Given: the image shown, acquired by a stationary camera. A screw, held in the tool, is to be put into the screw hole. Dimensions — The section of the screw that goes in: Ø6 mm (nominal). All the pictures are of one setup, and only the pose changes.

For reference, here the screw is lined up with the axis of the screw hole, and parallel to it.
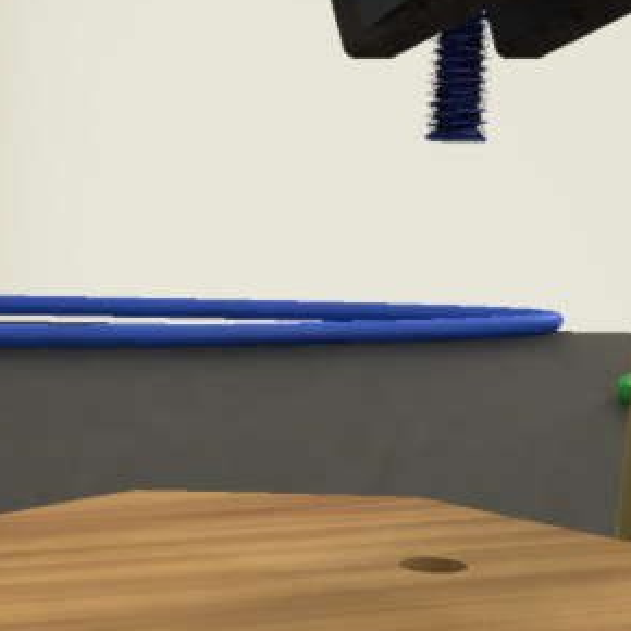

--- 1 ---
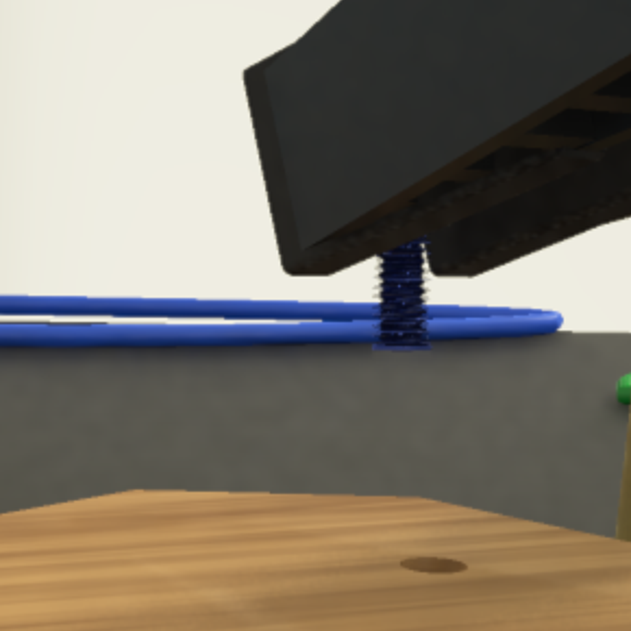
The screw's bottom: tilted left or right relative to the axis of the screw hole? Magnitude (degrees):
3° right

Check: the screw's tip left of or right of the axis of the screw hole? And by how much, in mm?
4.1 mm left
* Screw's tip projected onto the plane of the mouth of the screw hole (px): (391, 551)

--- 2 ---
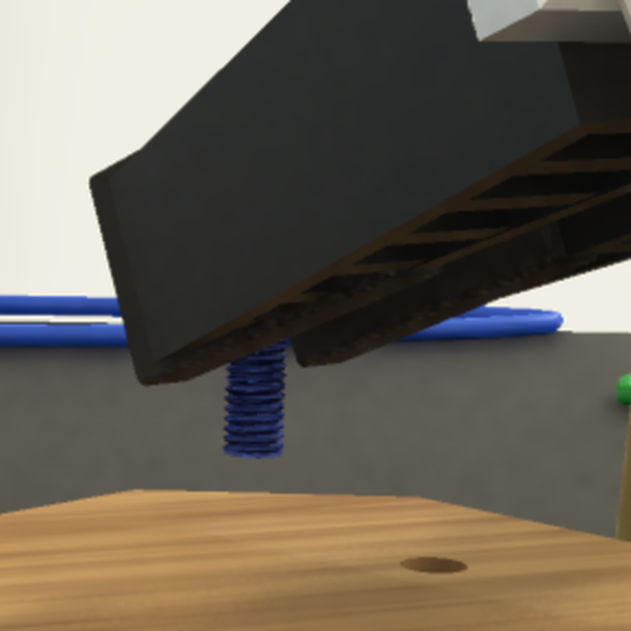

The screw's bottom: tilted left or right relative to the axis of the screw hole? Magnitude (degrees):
0°

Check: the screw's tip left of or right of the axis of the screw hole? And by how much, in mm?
17.7 mm left
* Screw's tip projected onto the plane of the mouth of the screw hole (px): (249, 554)

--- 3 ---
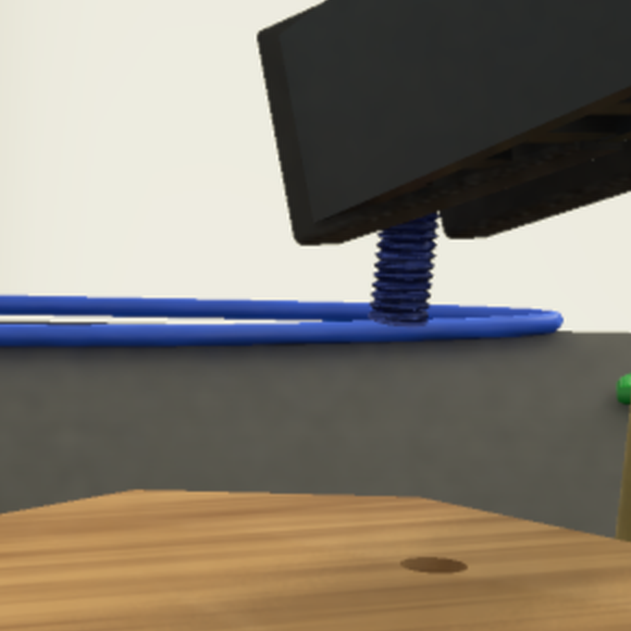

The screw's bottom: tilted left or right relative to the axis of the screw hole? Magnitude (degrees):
4° left

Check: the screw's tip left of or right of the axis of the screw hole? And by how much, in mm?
4.6 mm left
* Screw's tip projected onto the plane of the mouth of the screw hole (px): (386, 553)
